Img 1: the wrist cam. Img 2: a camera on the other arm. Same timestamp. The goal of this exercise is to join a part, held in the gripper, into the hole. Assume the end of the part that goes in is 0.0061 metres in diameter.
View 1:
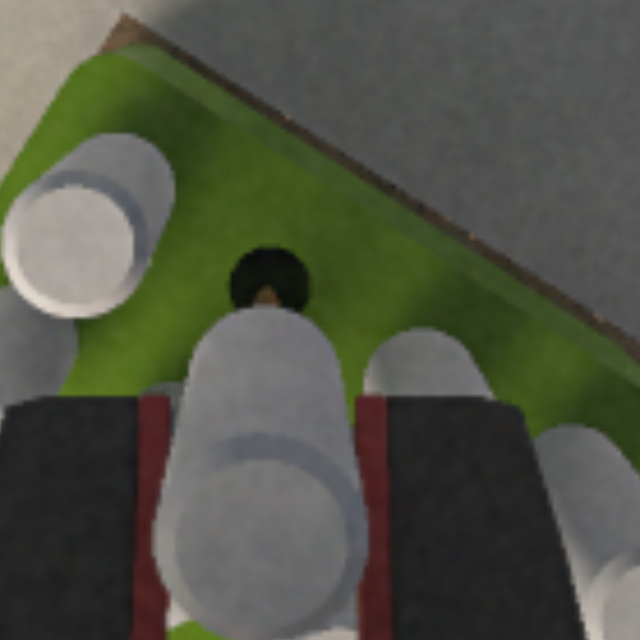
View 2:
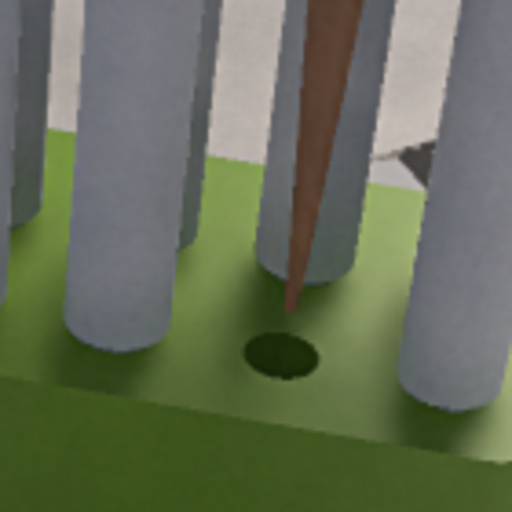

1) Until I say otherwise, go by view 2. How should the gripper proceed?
It's lined up and straight, so push it straight in.
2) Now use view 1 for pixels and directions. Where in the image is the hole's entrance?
(269, 287)
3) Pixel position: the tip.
(266, 294)
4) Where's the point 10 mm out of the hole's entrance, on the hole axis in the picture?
(270, 301)
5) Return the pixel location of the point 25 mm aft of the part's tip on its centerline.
(265, 336)
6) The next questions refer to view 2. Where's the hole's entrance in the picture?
(281, 355)
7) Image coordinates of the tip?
(290, 309)
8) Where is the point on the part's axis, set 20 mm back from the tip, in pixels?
(318, 120)
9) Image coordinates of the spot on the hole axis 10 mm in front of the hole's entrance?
(293, 267)
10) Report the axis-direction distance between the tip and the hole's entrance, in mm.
5.2
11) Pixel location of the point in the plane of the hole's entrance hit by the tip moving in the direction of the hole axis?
(284, 355)
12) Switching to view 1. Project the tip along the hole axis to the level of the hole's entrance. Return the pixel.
(266, 286)
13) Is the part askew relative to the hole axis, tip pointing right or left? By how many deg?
0°
